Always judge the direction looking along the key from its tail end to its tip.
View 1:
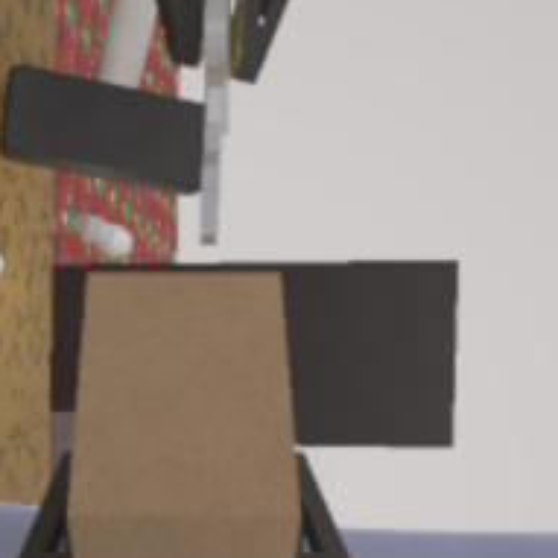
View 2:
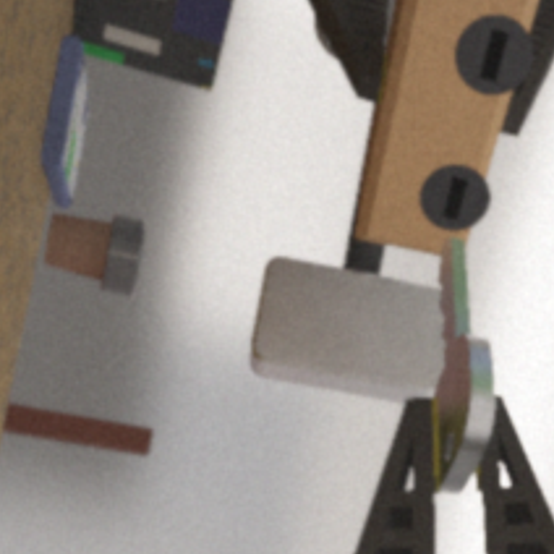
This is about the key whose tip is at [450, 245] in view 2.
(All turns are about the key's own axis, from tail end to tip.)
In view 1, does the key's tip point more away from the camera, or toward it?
toward
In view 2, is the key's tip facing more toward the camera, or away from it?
away
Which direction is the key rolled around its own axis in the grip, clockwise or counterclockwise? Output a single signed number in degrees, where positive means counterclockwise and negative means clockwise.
-19
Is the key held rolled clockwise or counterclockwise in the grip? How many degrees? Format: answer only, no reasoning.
clockwise, 19°
